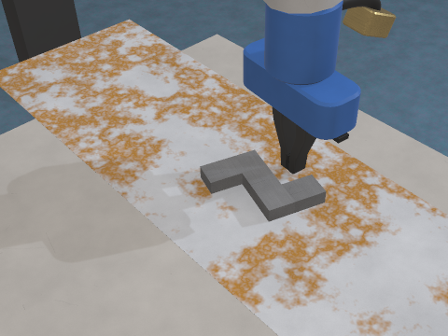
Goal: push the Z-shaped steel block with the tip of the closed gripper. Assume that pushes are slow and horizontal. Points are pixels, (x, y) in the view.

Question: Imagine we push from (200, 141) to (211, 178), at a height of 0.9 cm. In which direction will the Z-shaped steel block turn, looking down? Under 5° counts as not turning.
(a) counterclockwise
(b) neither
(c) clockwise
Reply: a
